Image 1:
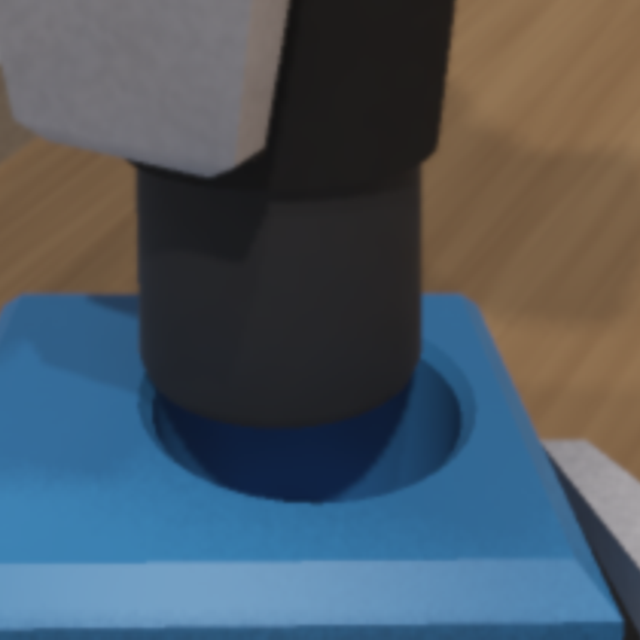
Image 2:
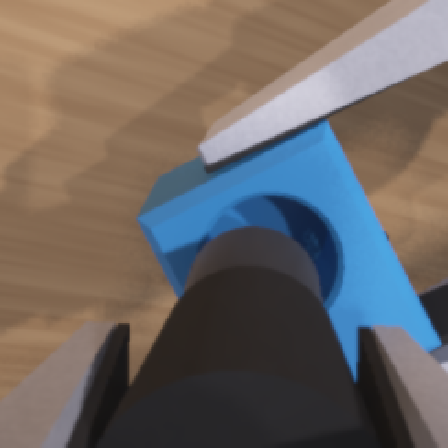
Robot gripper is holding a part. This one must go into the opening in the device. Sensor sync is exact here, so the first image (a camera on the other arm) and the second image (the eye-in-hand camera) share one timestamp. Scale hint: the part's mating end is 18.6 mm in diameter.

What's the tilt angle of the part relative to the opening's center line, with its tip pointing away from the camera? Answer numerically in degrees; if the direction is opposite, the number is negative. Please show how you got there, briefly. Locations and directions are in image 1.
Tip at (280, 352)
10 mm back along its center line: (278, 205)
If it were straight, that would be at (282, 207)
The difference has a component of 2.2 px away from the camera
At about 5.98 px/mm, that's 2.2 / 5.98 = 0.4 mm
Its back end leans asin(0.4 / 10) = 2° that way, so its tip points towards the camera
Final answer: -2

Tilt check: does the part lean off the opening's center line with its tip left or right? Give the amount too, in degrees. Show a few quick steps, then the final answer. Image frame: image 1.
Tip at (280, 352)
10 mm back along its center line: (278, 205)
If it were straight, that would be at (282, 207)
The difference has a component of 3.8 px left
At about 15.24 px/mm, that's 3.8 / 15.24 = 0.2 mm
Its back end leans asin(0.2 / 10) = 1° that way, so its tip points right
Final answer: Right, 1°

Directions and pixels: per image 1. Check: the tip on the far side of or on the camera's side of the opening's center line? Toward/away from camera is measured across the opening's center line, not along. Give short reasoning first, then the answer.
Image 1: tip at (280, 352), opening at (306, 389)
Image 2: tip at (253, 287), opening at (270, 265)
Let g be the gap along the axis, d the offset away from image 1's camera, and s the offset to the right in image 1
s ≈ -1.7 mm
In image 1 it looks 2.2 mm out along the axis: 0.86 g + 0.52 d + 0.01 s = 2.2
In image 2 it looks -2.5 mm across the axis (right is positive): -0.93 d - 0.37 s = -2.5
Solving: g = 0.5 mm, d = 3.4 mm
Final answer: Far side
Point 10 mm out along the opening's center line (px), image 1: (308, 237)
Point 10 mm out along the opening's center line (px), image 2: (271, 300)
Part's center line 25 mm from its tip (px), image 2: (245, 416)
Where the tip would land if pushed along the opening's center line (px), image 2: (253, 285)
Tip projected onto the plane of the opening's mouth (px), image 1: (280, 360)

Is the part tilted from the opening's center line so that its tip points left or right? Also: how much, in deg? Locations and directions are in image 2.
Right, 1°
